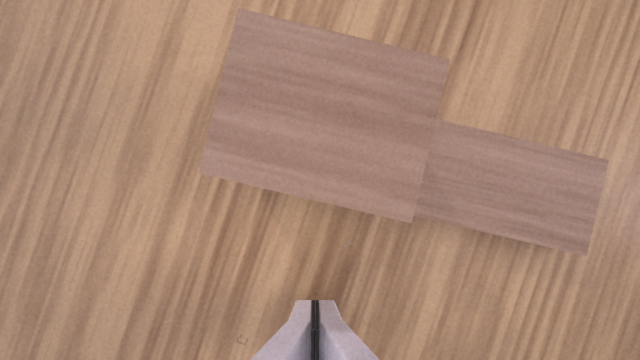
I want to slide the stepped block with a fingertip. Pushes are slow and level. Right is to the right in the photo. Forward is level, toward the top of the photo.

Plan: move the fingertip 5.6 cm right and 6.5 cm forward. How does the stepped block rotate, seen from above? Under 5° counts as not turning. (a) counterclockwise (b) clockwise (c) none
a

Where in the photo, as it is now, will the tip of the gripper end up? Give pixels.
(447, 175)
